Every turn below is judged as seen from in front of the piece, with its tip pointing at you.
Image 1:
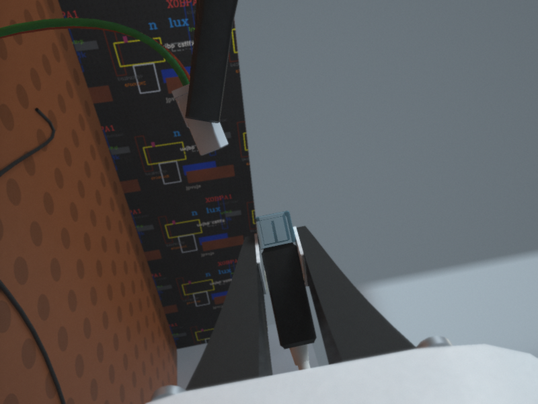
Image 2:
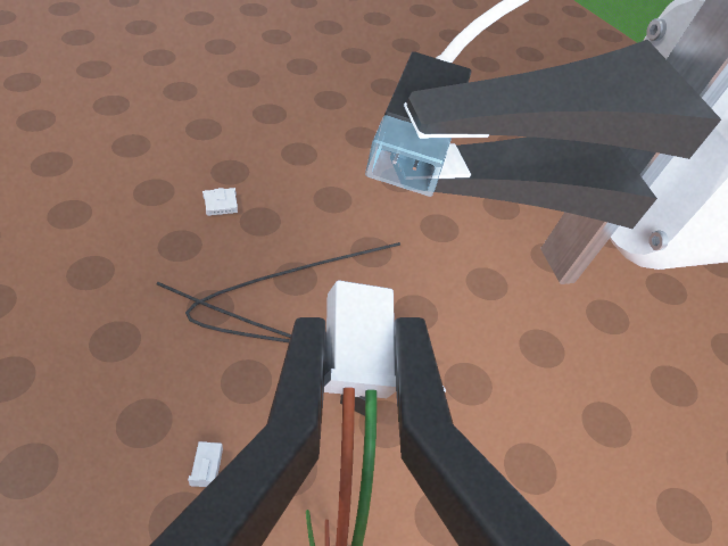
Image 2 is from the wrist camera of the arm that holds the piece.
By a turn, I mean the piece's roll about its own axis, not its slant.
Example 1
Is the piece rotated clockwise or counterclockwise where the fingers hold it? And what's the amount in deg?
counterclockwise, 19 degrees
